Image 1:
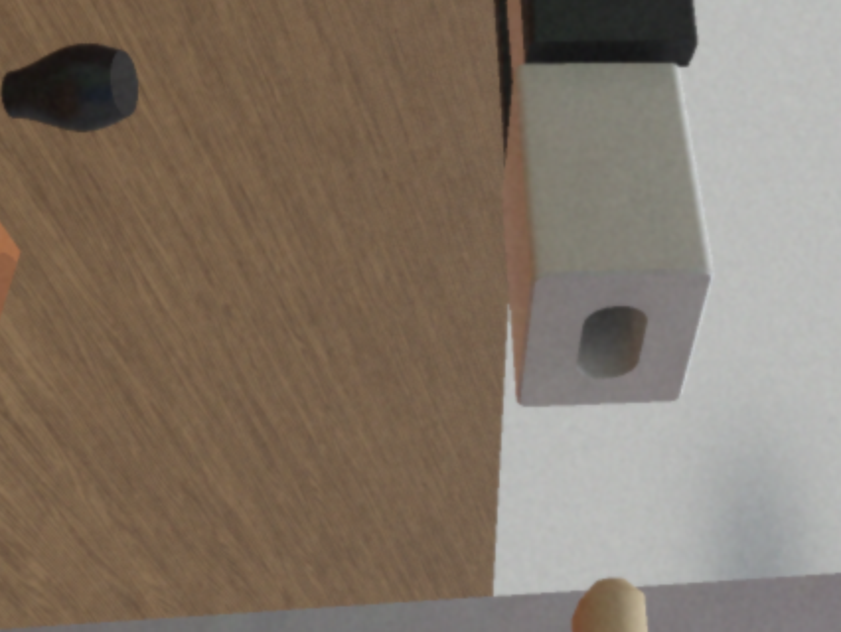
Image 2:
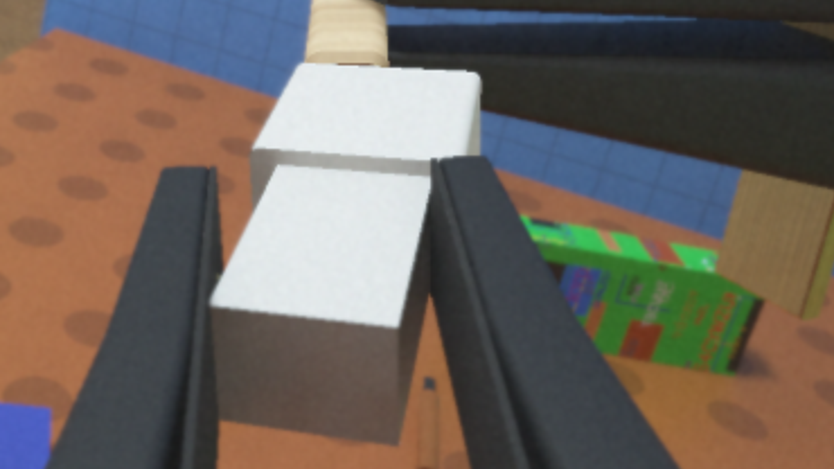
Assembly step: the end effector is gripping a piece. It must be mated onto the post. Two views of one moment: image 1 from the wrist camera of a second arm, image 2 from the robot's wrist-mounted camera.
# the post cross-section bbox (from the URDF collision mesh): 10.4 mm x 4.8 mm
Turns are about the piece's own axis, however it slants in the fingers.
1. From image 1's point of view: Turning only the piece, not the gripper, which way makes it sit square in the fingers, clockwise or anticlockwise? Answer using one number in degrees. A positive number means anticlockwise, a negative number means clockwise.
0
